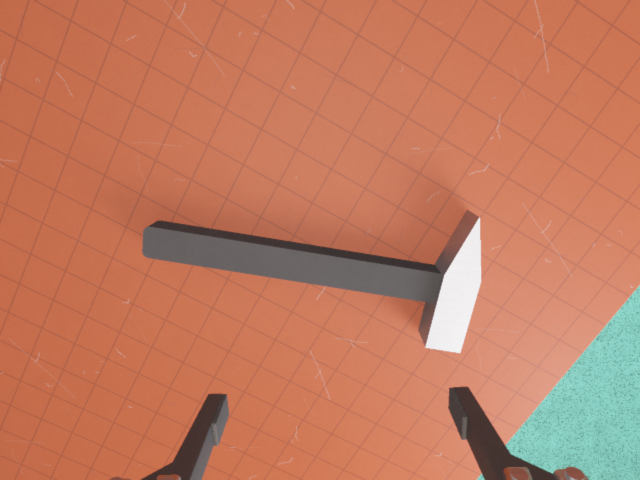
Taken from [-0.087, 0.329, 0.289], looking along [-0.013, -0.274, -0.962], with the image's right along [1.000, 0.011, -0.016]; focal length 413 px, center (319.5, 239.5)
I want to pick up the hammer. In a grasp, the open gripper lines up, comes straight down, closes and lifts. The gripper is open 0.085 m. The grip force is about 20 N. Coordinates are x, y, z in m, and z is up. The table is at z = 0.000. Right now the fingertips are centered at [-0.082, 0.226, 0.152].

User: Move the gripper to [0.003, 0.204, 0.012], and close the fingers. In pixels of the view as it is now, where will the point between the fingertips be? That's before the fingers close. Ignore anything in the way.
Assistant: [449, 302]

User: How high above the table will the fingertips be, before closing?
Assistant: 0.012 m

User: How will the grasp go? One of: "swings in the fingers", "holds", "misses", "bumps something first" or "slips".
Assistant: holds

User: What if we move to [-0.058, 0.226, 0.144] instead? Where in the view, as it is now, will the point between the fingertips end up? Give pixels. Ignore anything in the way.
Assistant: [394, 388]

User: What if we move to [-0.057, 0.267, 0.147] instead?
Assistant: [407, 297]

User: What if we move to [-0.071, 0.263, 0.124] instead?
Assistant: [363, 282]

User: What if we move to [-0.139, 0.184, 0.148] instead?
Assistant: [200, 475]

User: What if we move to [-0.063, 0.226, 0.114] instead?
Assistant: [375, 349]

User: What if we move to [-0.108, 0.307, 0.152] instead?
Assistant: [263, 191]

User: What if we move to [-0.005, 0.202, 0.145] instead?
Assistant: [520, 442]

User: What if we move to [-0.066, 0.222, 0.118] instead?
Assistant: [369, 360]
